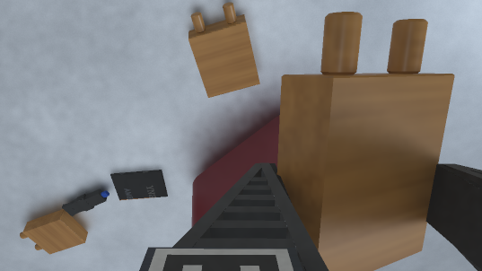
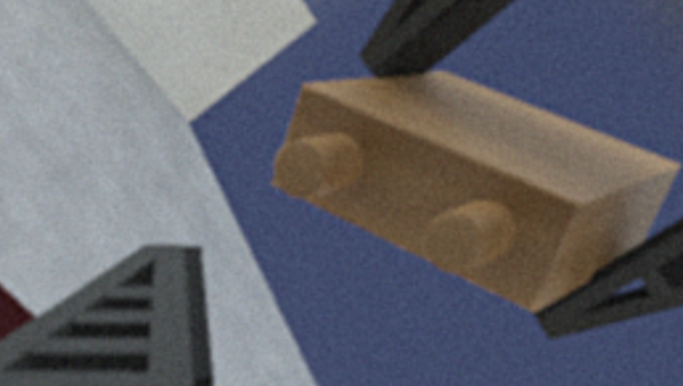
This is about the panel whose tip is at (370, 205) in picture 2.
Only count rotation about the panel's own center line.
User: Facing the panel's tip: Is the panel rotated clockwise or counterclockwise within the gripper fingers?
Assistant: Counterclockwise

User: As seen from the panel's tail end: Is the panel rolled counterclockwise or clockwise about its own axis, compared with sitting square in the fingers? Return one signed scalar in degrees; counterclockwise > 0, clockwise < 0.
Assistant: -32

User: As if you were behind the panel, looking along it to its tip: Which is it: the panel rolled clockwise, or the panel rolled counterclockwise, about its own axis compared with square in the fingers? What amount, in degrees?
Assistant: Clockwise, 32°
